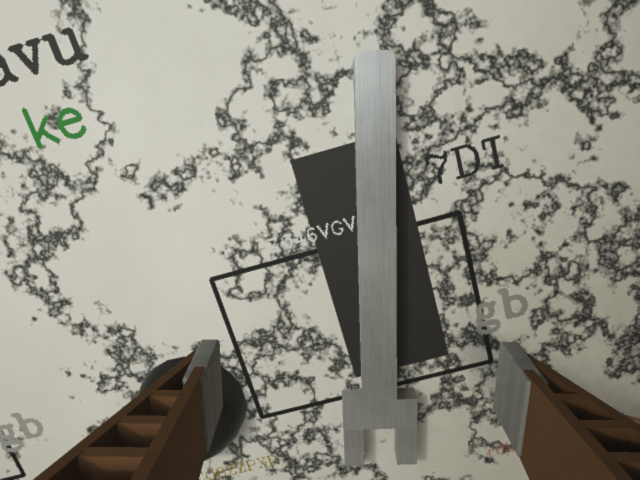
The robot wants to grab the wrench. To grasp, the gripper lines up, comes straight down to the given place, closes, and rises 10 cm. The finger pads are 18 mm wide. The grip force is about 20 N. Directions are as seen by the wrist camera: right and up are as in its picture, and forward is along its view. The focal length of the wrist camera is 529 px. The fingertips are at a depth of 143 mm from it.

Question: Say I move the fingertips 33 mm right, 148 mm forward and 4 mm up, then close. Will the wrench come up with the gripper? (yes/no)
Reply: yes
